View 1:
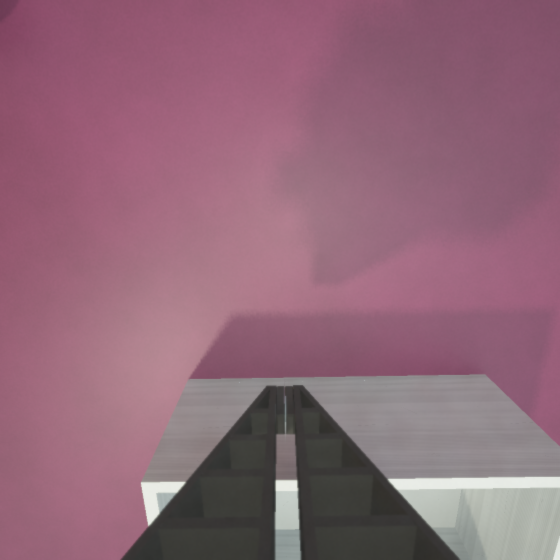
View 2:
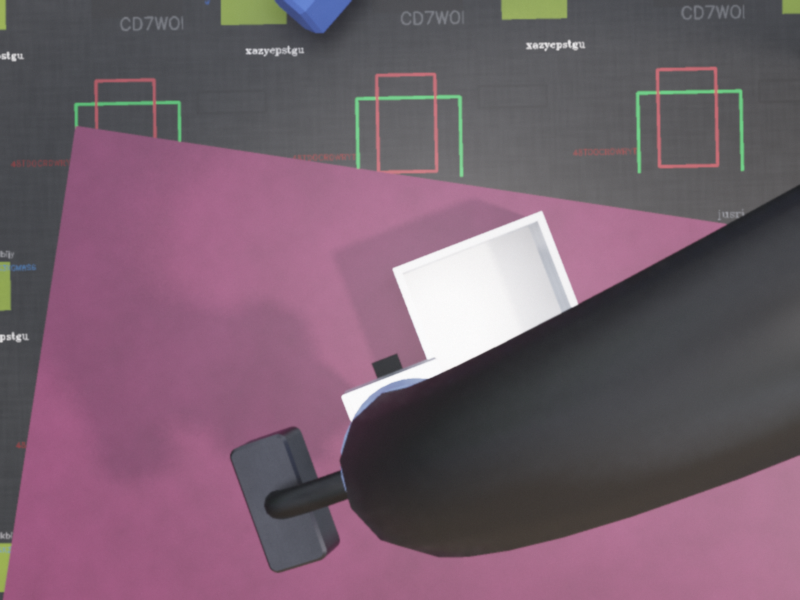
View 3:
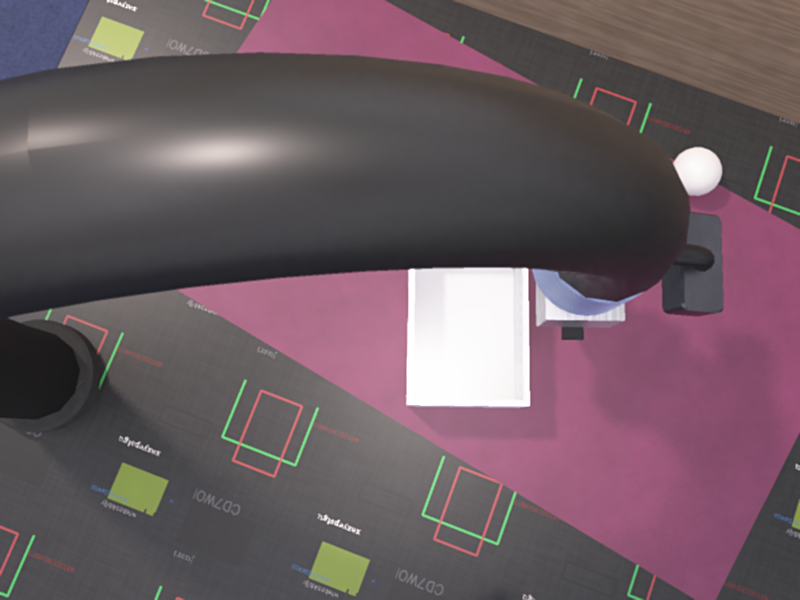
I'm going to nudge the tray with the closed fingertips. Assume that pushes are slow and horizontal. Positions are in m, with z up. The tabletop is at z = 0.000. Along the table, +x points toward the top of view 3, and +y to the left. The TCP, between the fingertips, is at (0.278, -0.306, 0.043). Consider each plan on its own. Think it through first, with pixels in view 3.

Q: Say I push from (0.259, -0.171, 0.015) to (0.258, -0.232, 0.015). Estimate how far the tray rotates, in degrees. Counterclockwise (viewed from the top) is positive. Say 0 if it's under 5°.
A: Center of mass: (464, 322)
Path: (380, 319) to (455, 320)
Looking along the push, its line passes 0.002 m left of the center of mass.
That leaves almost no lever to turn it.
Answer: 0

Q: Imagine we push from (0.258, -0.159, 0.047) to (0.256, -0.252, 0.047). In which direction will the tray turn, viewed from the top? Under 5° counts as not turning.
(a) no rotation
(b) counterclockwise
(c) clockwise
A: Center of mass: (464, 322)
Path: (364, 315) to (485, 317)
Looking along the push, its line passes 0.001 m left of the center of mass.
That leaves almost no lever to turn it.
Answer: a

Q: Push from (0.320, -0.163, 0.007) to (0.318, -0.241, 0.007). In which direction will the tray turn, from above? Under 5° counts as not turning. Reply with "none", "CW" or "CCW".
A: Center of mass: (464, 322)
Path: (371, 248) to (465, 250)
Looking along the push, its line passes 0.063 m left of the center of mass.
Pushing on the left turns it clockwise.
Answer: CW

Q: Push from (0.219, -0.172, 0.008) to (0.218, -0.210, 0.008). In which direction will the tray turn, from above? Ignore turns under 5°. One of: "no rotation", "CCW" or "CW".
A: Center of mass: (464, 322)
Path: (382, 369) to (429, 370)
Looking along the push, its line passes 0.038 m right of the center of mass.
Pushing on the right turns it counterclockwise.
Answer: CCW

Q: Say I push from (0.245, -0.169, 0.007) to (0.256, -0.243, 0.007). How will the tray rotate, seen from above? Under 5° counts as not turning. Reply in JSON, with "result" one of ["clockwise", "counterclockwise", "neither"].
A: Center of mass: (464, 322)
Path: (377, 337) to (468, 323)
The line of the push goes through the center of mass.
That leaves almost no lever to turn it.
Answer: {"result": "neither"}

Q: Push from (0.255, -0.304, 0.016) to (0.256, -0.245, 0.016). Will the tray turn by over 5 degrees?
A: Center of mass: (464, 322)
Path: (545, 324) to (471, 323)
The line of the push goes through the center of mass.
That leaves almost no lever to turn it.
Answer: No

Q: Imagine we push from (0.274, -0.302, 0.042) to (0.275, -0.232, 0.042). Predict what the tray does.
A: Center of mass: (464, 322)
Path: (548, 295) to (458, 294)
Looking along the push, its line passes 0.019 m right of the center of mass.
Pushing on the right turns it counterclockwise.
Answer: It slides, and turns counterclockwise by about 15° (seen from above).
